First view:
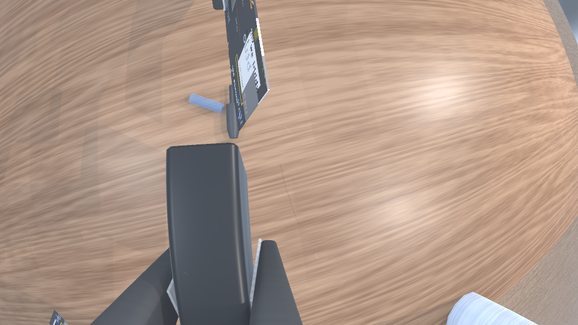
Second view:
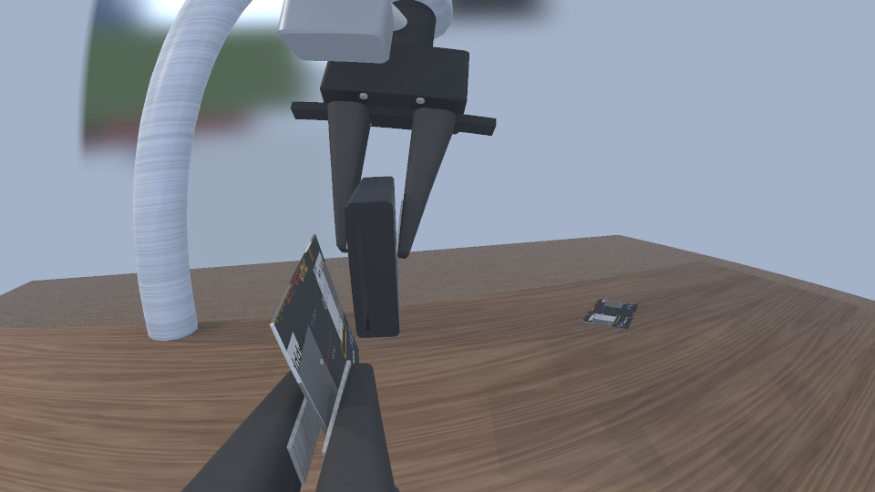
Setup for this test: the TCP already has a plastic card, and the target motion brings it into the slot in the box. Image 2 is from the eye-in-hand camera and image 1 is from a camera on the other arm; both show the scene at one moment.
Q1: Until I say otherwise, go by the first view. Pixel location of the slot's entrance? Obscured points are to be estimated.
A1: (229, 164)
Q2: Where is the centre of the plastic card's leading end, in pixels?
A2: (250, 115)
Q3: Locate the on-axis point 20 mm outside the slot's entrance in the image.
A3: (228, 118)
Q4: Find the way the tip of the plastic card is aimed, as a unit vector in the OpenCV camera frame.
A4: [0.17, 0.98, -0.08]
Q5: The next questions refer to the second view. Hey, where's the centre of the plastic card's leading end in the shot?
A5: (336, 294)
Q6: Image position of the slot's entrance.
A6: (362, 278)
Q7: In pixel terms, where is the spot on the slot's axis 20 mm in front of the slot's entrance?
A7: (358, 297)
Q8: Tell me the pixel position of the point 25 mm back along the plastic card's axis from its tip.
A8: (333, 319)
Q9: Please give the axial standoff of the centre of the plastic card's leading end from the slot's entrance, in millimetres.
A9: 20.6 mm
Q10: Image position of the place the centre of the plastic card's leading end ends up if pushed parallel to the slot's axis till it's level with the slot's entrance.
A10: (342, 275)
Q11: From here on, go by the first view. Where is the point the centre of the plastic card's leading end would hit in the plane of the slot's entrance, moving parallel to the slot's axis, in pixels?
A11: (252, 162)
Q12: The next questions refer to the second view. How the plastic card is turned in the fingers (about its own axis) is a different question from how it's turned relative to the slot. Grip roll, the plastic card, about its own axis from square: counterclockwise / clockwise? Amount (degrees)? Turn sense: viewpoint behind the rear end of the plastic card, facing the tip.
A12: Counterclockwise, 16°
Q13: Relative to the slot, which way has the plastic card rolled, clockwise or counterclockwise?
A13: Counterclockwise
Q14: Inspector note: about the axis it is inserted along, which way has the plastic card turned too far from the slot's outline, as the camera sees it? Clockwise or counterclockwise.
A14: counterclockwise
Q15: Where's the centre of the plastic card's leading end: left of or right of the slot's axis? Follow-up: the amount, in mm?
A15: Left, 9.4 mm
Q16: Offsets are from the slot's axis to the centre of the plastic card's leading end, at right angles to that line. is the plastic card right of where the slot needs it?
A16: no
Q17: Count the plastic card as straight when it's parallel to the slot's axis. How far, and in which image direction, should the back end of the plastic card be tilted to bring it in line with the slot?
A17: 4° to the left
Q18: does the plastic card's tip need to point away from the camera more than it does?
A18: no
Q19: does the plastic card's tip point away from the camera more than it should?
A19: yes
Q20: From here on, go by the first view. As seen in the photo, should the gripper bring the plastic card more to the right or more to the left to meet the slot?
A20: It should bring it more to the left.
